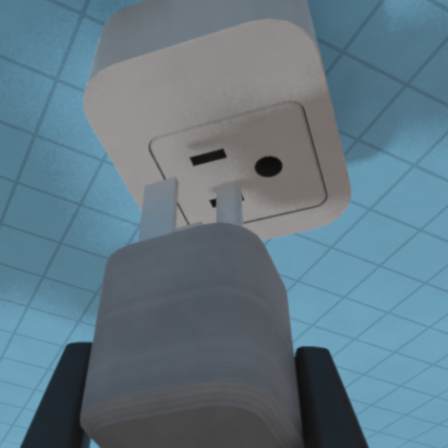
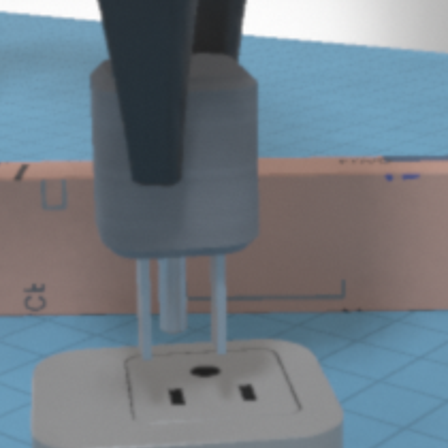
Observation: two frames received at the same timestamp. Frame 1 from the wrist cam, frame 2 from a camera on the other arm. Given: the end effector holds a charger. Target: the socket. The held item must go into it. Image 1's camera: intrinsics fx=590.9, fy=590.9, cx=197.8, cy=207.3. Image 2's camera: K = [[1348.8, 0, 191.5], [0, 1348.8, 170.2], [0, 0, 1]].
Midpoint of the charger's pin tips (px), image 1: [200, 198]
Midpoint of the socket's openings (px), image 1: [241, 173]
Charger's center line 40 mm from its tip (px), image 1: [195, 391]
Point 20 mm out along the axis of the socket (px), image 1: [245, 245]
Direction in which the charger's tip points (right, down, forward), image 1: [0.02, -0.70, 0.71]
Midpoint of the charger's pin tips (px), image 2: [178, 341]
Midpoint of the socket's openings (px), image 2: [208, 383]
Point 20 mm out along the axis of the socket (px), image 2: [206, 278]
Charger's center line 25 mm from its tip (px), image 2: [174, 203]
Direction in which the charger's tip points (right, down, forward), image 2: [0.02, 0.97, 0.24]
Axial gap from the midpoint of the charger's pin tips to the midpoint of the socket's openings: 11 mm
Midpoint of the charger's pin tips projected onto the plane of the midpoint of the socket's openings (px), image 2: [179, 400]
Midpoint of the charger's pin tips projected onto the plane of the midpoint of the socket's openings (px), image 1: [200, 160]

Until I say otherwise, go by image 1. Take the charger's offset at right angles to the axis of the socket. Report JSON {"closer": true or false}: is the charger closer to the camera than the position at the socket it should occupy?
{"closer": true}

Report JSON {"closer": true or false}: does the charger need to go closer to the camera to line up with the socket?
{"closer": false}

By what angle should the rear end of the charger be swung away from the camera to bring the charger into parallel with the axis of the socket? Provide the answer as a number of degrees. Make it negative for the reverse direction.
0

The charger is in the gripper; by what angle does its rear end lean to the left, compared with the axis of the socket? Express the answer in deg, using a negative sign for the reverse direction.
0

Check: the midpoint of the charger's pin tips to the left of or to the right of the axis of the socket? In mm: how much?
Left, 8 mm

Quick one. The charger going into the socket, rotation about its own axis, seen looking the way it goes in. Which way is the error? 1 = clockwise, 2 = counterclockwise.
2

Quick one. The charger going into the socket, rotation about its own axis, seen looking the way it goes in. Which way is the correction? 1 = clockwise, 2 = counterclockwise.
1

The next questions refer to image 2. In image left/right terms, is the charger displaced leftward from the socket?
Yes
